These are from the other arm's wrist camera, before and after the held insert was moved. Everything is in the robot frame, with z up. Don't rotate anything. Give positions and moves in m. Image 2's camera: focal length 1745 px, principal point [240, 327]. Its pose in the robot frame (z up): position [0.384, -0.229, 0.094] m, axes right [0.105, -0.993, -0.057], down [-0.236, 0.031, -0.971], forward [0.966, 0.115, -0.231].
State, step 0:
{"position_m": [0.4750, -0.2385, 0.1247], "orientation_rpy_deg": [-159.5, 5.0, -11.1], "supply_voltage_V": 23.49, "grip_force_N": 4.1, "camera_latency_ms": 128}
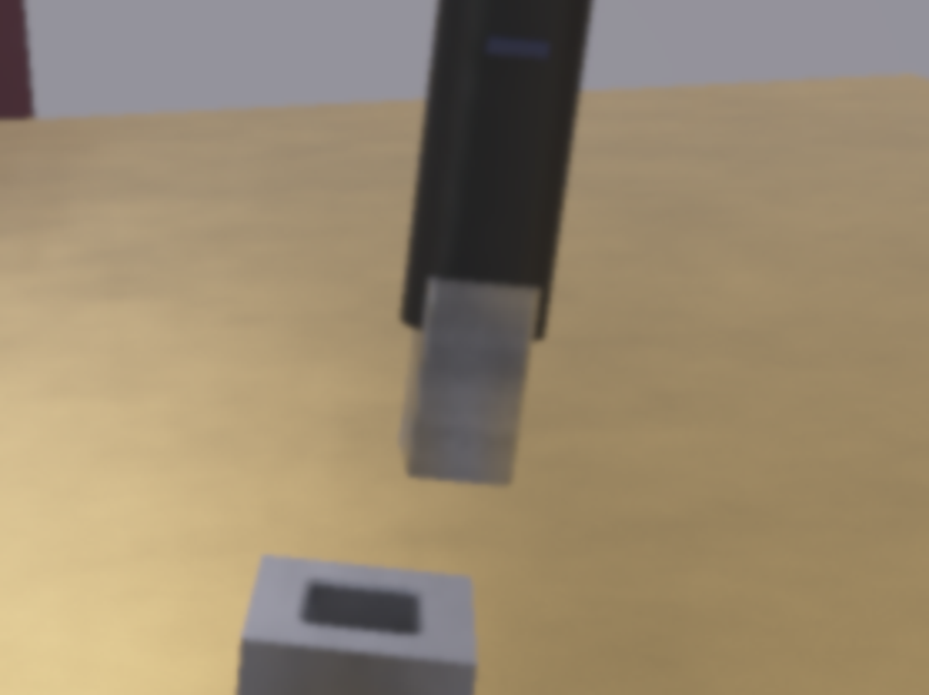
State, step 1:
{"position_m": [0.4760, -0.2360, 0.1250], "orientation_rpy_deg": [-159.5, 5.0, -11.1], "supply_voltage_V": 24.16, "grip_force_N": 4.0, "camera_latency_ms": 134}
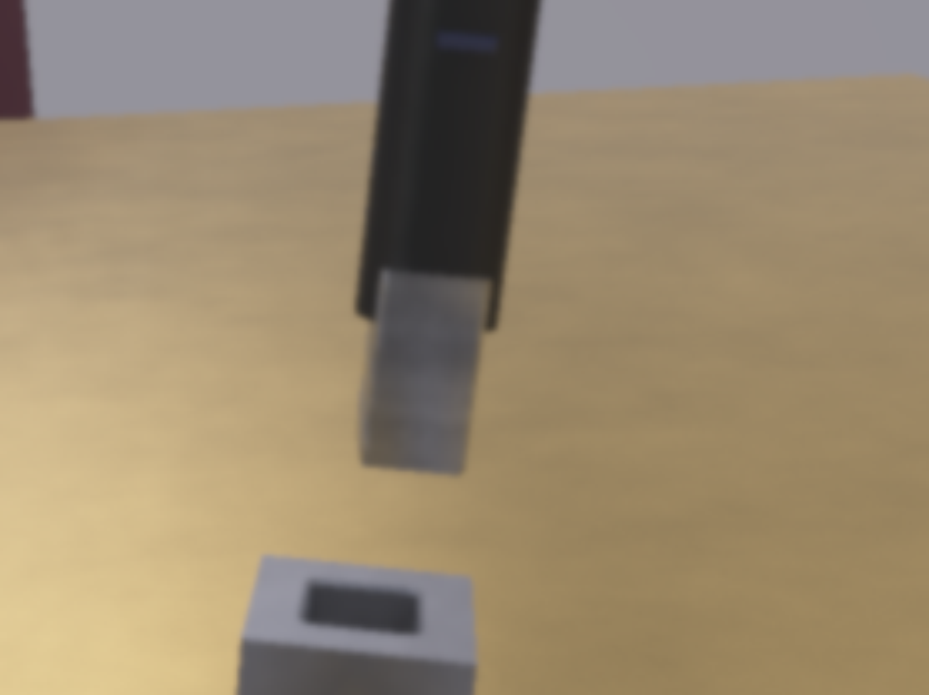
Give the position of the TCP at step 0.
[0.4750, -0.2385, 0.1247]
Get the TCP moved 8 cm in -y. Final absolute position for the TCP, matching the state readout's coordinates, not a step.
[0.4760, -0.3160, 0.1250]
